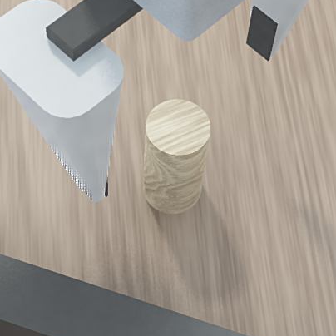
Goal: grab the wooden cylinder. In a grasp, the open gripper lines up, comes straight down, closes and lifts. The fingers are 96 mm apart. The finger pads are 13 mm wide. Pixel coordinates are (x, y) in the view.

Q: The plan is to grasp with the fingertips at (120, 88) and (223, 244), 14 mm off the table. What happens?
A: It's held firmly, and lifts cleanly.
